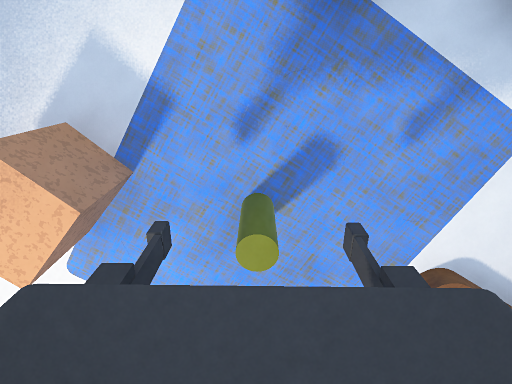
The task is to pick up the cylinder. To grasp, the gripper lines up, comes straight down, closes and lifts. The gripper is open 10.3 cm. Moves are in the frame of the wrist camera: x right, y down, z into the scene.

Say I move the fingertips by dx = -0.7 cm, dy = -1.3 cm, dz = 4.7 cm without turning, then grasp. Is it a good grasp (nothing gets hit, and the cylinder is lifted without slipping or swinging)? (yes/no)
yes

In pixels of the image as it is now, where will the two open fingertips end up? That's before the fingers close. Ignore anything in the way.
[179, 208] and [315, 209]

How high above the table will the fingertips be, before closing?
2.2 cm

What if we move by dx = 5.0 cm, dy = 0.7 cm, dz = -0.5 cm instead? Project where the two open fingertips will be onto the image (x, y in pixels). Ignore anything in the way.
[254, 248] and [433, 249]

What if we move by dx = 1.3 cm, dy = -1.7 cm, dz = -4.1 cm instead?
[172, 208] and [397, 210]

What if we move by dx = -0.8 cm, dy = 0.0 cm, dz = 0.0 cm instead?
[158, 233] and [331, 235]

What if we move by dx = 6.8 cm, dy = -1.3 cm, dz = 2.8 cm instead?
[280, 209] and [430, 210]

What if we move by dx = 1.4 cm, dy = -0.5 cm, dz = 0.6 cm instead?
[196, 223] and [363, 225]

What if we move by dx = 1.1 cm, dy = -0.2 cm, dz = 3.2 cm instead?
[199, 224] and [346, 226]

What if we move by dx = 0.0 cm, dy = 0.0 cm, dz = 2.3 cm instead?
[180, 229] and [333, 230]
